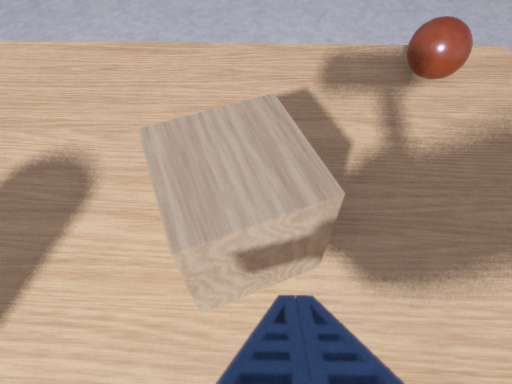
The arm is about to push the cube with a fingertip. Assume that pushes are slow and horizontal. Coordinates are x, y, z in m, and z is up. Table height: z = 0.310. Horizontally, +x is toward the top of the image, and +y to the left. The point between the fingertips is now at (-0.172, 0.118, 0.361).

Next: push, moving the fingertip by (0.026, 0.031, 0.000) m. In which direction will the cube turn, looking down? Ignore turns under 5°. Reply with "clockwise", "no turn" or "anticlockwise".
clockwise

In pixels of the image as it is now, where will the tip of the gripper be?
(203, 233)

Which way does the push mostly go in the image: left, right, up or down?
left

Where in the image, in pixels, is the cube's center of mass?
(237, 204)

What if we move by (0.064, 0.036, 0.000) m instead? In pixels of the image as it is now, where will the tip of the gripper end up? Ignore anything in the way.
(198, 155)

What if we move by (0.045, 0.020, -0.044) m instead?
(241, 243)

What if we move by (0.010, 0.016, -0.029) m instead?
(246, 304)
